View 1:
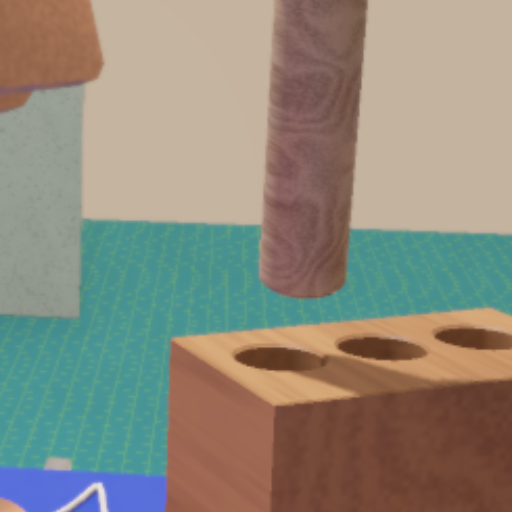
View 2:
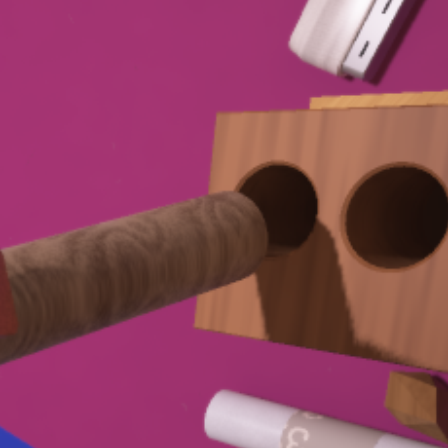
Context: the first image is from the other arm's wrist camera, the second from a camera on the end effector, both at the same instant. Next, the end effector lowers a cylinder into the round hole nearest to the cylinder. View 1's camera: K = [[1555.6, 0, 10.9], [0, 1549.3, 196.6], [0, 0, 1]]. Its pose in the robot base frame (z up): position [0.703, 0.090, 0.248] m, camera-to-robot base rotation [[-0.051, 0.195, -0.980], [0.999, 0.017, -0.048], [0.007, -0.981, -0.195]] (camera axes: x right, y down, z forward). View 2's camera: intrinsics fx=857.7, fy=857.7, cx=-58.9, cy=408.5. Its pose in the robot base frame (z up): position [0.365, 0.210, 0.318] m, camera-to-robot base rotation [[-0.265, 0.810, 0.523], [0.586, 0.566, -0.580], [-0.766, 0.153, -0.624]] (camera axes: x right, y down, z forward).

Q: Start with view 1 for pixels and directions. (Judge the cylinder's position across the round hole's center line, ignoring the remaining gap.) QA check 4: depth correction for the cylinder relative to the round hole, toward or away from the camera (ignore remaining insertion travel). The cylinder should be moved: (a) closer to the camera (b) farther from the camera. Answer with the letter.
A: b

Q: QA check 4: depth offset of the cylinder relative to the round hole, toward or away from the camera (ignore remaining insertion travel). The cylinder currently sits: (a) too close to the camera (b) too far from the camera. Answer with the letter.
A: a

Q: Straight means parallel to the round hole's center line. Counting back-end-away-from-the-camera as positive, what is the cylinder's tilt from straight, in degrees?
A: -11 degrees

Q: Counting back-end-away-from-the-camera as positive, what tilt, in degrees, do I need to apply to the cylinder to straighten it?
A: 11 degrees

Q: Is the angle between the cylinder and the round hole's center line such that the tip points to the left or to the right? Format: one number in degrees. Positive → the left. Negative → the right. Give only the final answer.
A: 1

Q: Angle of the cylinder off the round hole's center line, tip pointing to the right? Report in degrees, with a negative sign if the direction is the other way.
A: -1
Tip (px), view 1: (301,282)
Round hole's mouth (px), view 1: (280,356)
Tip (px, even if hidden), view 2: (232,235)
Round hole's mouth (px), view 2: (271,211)
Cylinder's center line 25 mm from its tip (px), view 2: (139,264)
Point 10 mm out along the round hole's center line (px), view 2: (244,211)
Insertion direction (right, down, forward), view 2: [0.77, -0.15, 0.62]
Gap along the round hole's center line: 16 mm
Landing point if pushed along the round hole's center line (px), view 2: (277,233)
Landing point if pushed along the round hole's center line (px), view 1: (298,361)

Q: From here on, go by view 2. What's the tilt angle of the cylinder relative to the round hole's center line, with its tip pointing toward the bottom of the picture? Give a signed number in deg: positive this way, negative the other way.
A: -10

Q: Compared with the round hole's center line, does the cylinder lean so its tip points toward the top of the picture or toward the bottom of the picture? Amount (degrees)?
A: 10° up
